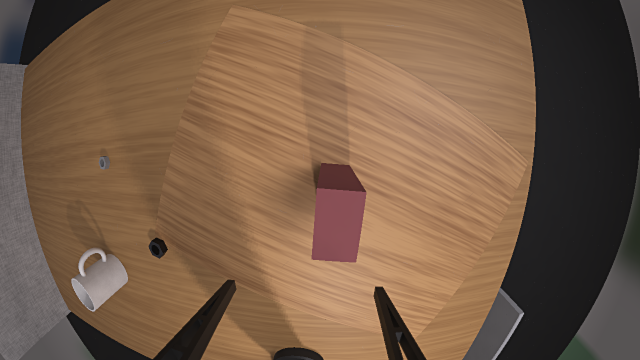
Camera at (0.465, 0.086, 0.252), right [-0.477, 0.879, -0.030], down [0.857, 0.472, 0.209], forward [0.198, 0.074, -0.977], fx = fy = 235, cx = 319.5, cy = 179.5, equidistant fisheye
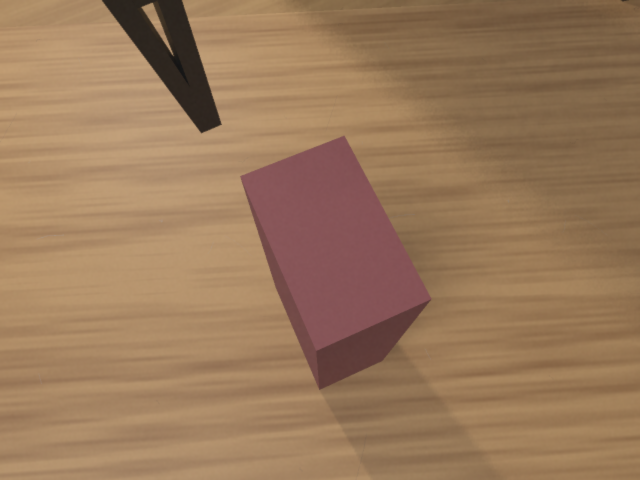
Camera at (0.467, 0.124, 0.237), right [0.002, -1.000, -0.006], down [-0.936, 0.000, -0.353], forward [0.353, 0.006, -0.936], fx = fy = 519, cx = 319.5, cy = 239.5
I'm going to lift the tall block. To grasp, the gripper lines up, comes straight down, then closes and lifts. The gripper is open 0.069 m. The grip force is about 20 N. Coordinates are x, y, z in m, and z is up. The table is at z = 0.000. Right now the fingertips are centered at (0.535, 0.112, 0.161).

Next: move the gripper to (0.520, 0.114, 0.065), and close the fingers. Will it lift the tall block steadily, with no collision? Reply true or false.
true
